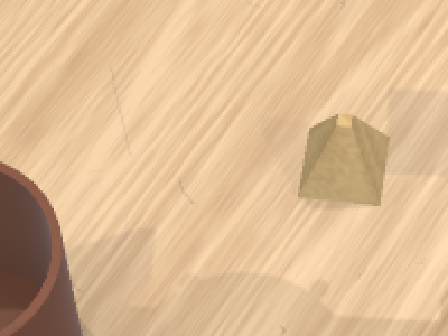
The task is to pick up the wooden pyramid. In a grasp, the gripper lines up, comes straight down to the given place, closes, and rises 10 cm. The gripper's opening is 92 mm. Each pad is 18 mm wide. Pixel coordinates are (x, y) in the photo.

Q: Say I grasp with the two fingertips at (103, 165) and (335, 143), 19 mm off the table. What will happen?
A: A finger hits the wooden pyramid on the way in.
